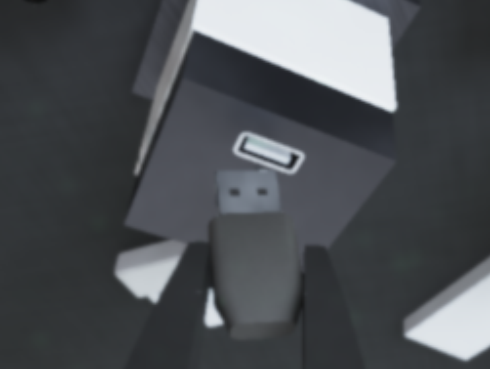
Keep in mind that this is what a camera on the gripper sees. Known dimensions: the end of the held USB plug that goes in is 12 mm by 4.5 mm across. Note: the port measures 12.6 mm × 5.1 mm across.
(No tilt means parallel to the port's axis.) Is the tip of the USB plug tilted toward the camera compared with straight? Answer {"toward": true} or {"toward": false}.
{"toward": true}

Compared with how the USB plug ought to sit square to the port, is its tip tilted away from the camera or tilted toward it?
Toward it

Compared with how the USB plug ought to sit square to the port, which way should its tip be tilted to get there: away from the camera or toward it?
Away from the camera

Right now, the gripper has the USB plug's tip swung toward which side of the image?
Left

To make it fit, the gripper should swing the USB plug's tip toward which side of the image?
Right

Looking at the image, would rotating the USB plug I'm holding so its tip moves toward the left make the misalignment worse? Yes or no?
Yes

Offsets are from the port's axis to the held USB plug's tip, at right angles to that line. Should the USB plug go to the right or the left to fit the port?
It should go to the right.

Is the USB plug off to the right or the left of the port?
It's off to the left.

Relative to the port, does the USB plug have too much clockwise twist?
No.

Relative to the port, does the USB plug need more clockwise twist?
Yes.

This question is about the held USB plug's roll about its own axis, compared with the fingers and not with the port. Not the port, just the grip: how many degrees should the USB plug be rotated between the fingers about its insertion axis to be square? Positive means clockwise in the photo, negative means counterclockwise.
-5.9°

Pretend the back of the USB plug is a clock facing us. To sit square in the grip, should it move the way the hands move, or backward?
It should move backward, 5.9°.

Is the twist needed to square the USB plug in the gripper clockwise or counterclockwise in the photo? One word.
counterclockwise
